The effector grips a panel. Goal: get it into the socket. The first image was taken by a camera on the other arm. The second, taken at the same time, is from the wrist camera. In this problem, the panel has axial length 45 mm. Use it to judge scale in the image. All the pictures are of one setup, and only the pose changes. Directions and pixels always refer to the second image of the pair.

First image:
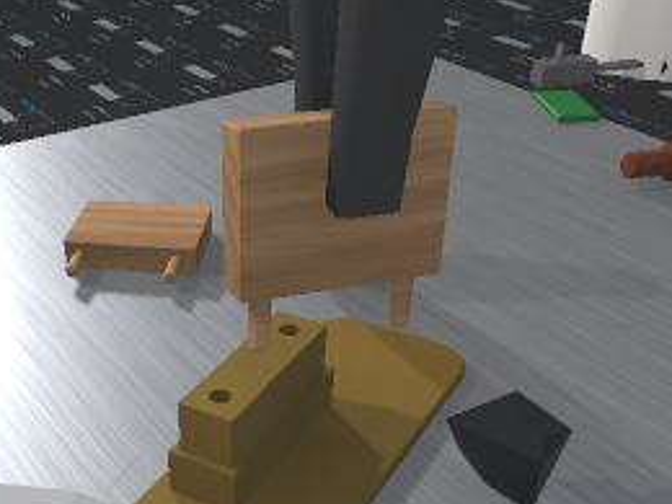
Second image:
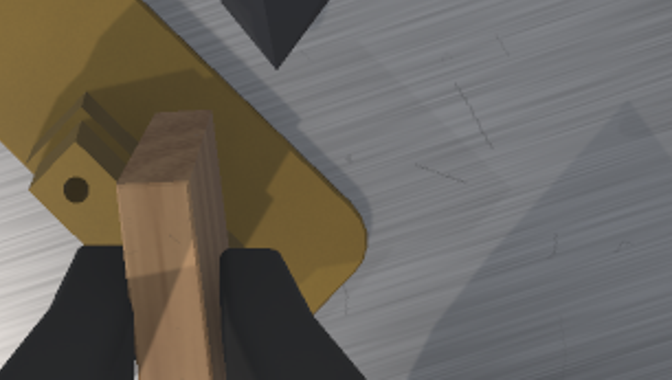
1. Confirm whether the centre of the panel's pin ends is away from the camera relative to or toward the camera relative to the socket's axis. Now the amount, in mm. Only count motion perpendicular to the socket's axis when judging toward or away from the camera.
toward, 12.0 mm

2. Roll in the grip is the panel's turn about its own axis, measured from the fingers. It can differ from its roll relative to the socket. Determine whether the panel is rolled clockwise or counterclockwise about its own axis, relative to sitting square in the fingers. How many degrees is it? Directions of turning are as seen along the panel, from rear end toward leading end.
counterclockwise, 6.4°

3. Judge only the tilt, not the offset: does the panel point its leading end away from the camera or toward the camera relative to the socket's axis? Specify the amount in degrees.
away, 1.6°

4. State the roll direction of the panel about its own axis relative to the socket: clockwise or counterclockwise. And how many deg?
clockwise, 39.2°

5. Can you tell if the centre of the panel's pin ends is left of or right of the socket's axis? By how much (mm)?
right, 13.7 mm

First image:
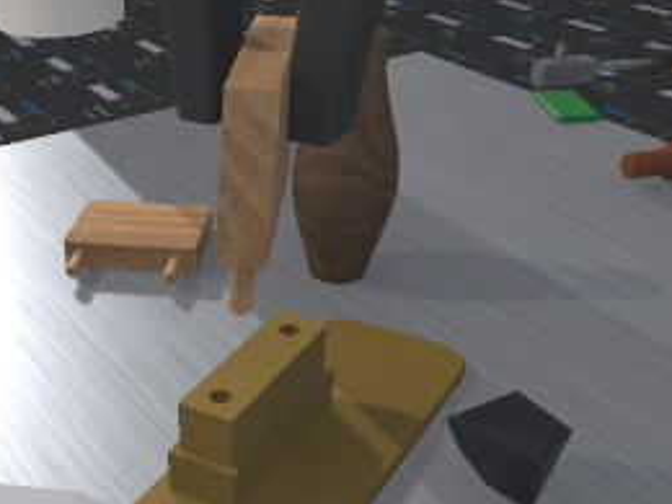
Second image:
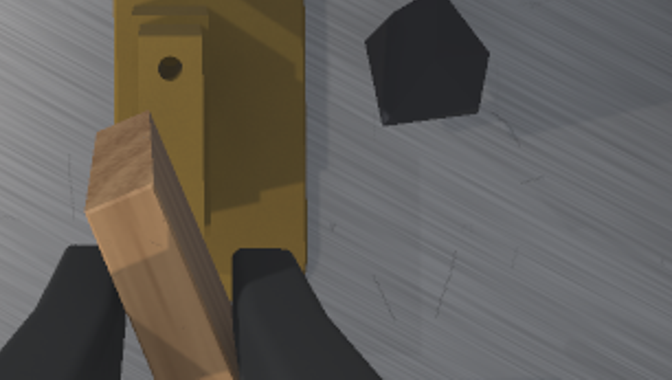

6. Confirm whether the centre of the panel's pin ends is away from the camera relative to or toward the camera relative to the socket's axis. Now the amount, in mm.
away, 3.8 mm

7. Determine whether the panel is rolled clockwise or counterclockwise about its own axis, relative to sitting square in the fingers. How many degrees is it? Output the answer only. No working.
counterclockwise, 22.7°

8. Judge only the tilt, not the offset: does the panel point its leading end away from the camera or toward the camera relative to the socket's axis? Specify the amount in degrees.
away, 1.6°

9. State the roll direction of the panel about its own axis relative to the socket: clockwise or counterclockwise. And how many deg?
counterclockwise, 22.6°

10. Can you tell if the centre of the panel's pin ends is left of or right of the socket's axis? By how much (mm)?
0.0 mm

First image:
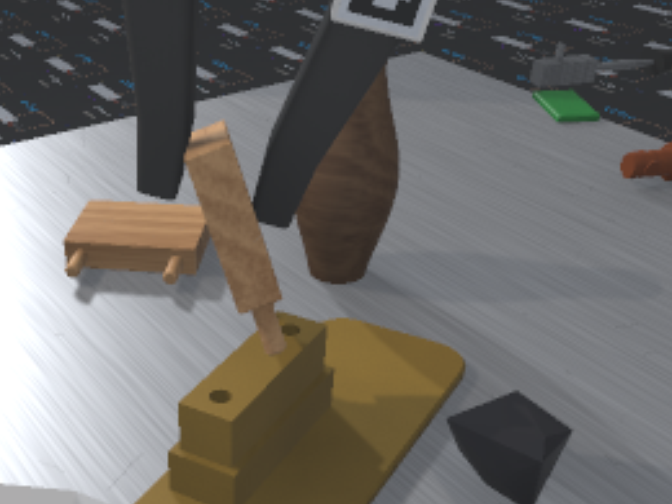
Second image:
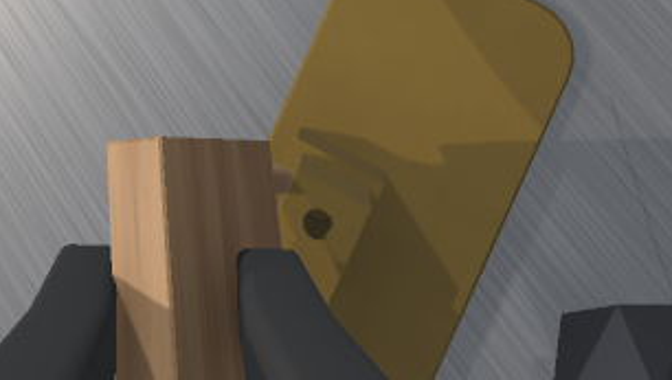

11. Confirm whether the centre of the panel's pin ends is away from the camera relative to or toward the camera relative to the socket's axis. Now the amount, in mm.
toward, 7.0 mm

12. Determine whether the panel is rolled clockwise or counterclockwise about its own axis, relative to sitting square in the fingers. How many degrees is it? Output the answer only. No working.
counterclockwise, 4.5°

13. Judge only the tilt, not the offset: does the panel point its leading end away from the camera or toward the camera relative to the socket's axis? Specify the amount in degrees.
away, 6.3°

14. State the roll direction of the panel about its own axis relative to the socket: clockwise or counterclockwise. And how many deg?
counterclockwise, 34.9°

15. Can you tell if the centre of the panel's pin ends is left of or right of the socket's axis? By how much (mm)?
right, 1.3 mm

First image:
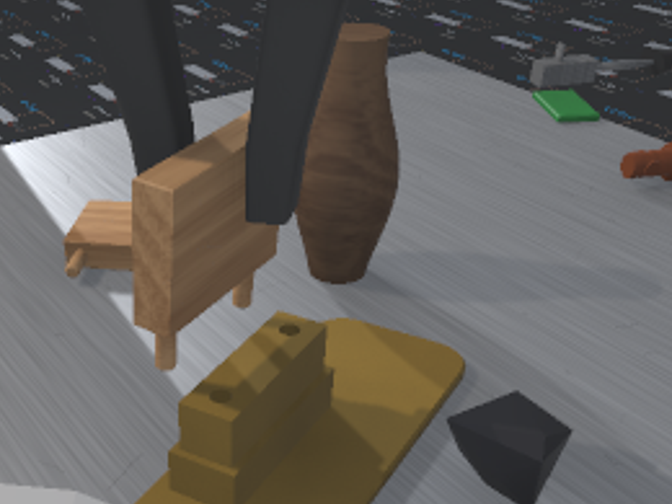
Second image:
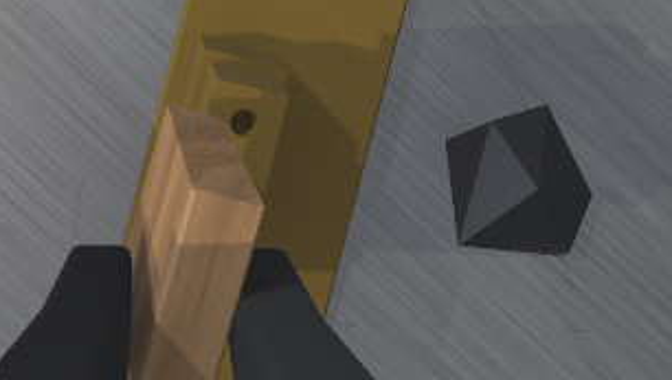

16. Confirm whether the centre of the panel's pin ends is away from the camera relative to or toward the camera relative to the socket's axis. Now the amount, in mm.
toward, 3.5 mm

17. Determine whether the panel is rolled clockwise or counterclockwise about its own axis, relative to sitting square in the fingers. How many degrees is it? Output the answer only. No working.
clockwise, 16.4°

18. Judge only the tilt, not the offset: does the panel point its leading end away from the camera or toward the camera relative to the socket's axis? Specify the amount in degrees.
toward, 1.4°

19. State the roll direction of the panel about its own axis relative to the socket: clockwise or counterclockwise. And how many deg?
clockwise, 1.3°

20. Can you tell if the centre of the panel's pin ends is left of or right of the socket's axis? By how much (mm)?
left, 12.8 mm

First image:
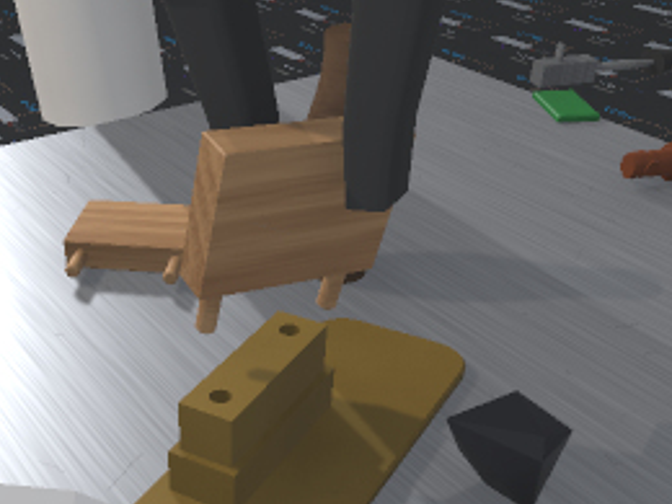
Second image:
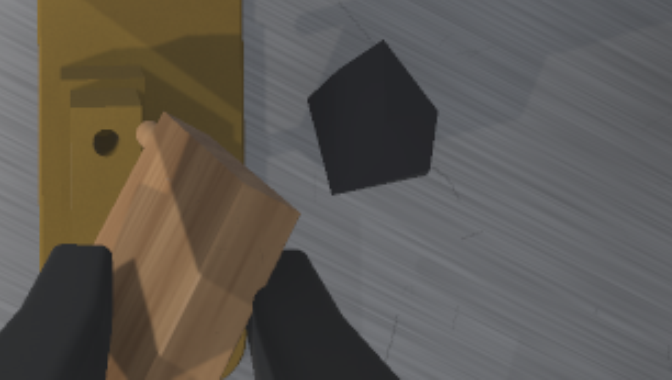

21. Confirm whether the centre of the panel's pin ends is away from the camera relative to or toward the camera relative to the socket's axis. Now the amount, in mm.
toward, 6.3 mm

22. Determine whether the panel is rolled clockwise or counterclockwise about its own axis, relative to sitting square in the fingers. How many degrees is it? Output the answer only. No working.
clockwise, 30.8°

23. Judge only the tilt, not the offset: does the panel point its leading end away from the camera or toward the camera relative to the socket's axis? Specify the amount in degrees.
toward, 1.7°

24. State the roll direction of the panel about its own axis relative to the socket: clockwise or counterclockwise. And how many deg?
clockwise, 30.8°

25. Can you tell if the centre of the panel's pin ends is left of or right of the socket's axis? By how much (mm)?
left, 0.2 mm

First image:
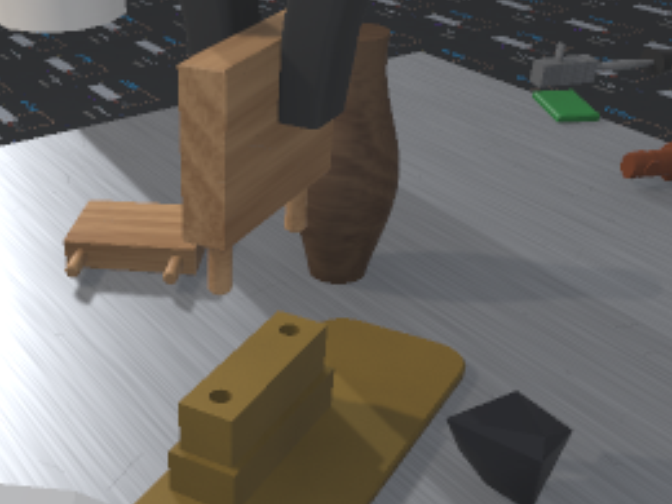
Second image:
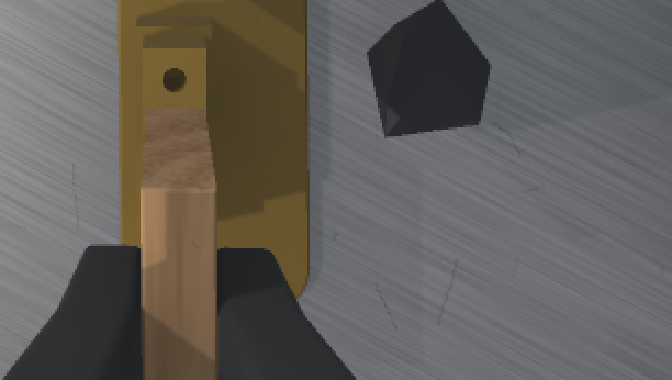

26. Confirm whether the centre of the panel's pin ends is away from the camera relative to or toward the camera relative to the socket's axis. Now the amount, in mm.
0.0 mm

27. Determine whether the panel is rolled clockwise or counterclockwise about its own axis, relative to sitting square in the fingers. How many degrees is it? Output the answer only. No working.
0.0°

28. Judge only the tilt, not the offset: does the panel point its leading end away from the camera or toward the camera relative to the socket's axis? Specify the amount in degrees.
0.0°

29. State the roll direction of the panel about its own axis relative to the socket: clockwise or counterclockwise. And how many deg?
0.0°

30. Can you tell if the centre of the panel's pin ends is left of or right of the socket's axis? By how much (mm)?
0.0 mm
